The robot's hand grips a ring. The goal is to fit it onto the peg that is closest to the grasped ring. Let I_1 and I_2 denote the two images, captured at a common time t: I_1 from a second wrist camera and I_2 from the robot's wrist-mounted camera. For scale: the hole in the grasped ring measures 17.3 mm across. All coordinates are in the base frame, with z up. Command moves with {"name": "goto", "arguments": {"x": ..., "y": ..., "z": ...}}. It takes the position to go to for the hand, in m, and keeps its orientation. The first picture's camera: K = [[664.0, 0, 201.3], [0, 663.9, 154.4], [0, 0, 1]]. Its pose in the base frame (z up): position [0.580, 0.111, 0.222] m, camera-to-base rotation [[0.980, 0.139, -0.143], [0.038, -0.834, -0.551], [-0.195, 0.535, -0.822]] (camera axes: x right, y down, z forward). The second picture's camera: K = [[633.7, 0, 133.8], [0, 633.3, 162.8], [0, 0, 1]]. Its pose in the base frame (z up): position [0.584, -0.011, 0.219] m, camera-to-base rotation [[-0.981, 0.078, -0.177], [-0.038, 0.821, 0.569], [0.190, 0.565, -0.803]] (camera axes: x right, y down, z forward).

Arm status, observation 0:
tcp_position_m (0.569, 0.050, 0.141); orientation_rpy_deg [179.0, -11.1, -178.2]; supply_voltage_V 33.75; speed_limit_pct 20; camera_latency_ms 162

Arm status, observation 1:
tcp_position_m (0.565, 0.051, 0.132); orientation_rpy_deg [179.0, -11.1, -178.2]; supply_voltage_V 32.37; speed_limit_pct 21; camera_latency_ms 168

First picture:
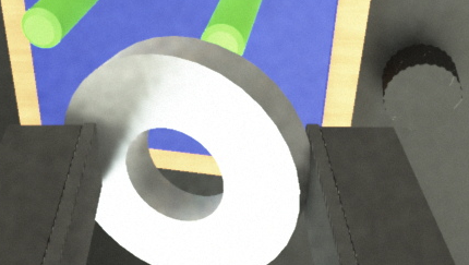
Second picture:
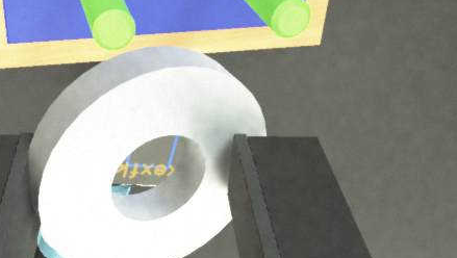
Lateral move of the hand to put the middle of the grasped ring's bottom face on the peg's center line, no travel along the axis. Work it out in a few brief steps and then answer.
Now at (0.565, 0.051, 0.132)
Move by (-0.004, -0.002, 0.000)
x: 0.565 - 0.004 = 0.561
y: 0.051 - 0.002 = 0.049
z: 0.132 + 0.000 = 0.132
Answer: {"name": "goto", "arguments": {"x": 0.561, "y": 0.049, "z": 0.132}}
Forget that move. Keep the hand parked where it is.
{"name": "goto", "arguments": {"x": 0.565, "y": 0.051, "z": 0.132}}
